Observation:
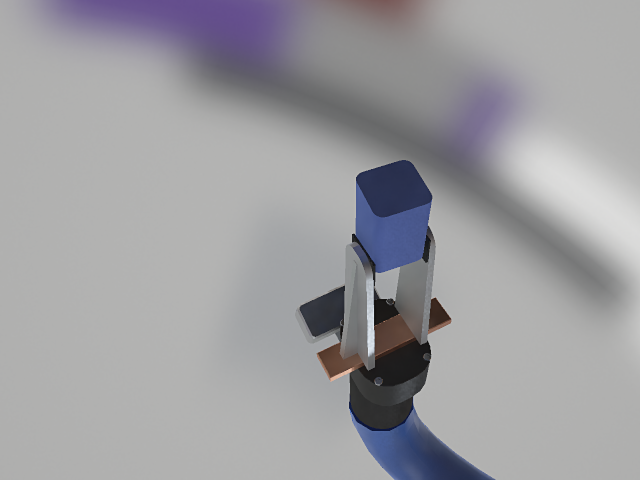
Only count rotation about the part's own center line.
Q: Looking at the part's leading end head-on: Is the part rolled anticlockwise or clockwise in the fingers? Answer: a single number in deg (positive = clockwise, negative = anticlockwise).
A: 6
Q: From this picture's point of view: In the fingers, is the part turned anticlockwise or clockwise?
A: Clockwise
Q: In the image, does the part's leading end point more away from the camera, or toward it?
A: Toward
